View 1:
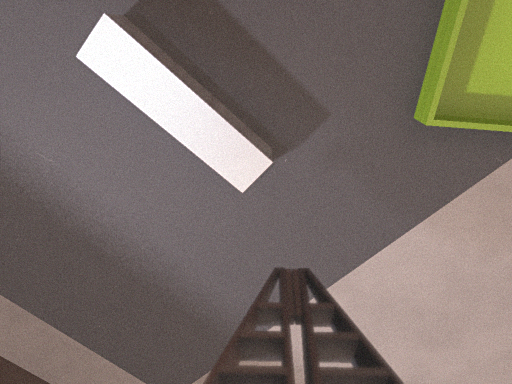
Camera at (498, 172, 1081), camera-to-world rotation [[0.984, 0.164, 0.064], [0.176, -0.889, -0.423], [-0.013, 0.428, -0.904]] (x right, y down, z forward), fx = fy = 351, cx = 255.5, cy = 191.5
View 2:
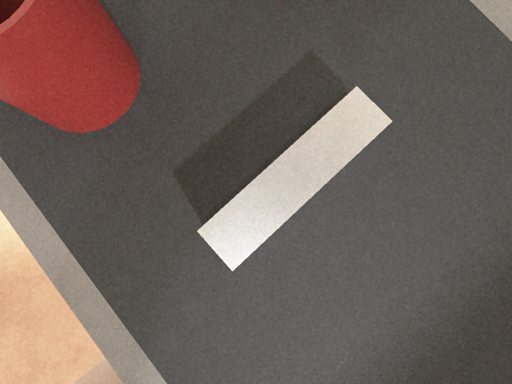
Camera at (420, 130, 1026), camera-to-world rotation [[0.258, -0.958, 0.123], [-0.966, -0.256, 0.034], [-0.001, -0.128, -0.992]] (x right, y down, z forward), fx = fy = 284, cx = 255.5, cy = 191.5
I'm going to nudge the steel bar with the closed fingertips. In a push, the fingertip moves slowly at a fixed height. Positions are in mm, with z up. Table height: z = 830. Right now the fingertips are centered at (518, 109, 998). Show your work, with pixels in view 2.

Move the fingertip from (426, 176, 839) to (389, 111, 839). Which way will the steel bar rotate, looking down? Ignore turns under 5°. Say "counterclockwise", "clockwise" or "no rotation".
Center of mass: (293, 179)
Path: (191, 201) to (272, 283)
Looking along the push, its line passes 57 mm right of the center of mass.
Pushing on the right turns it counterclockwise.
Answer: counterclockwise
